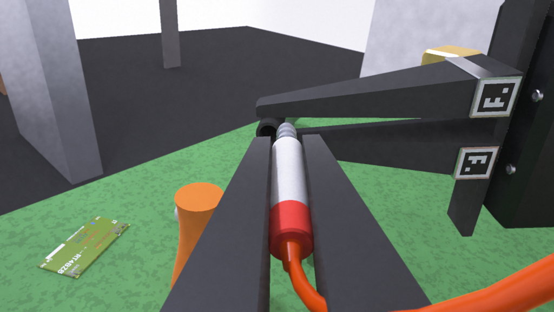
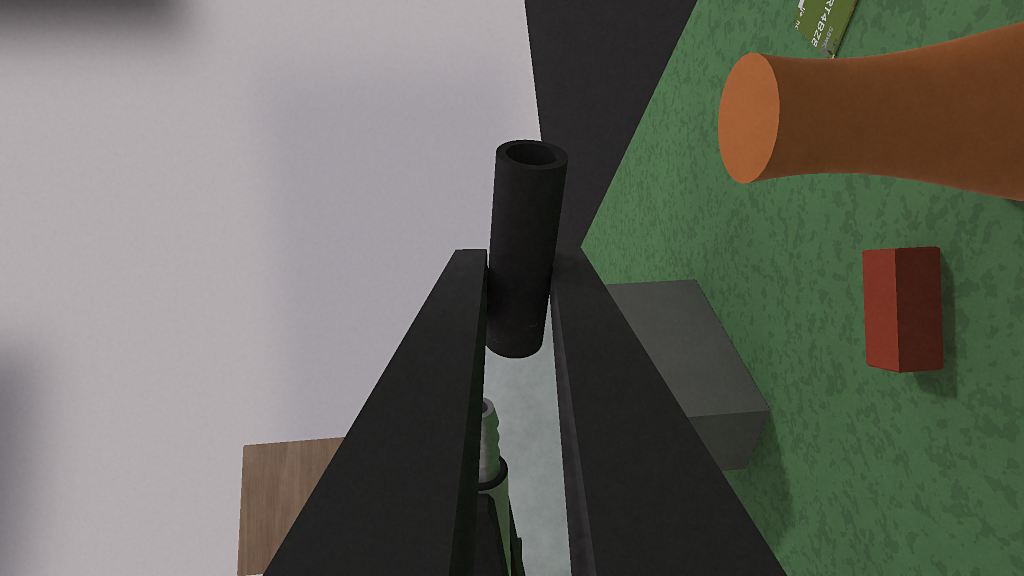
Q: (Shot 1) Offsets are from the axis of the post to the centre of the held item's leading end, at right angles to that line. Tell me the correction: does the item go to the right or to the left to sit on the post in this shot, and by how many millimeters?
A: To the right, 7 millimeters

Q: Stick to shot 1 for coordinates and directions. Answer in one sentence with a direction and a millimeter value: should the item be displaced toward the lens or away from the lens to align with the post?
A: It should be displaced 7 mm toward the lens.

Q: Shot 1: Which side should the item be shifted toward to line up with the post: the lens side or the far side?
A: the lens side

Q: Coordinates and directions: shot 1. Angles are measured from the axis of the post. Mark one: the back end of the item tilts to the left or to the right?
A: right

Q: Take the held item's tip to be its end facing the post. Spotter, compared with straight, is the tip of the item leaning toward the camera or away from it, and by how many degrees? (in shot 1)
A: Toward the camera, 5.1°
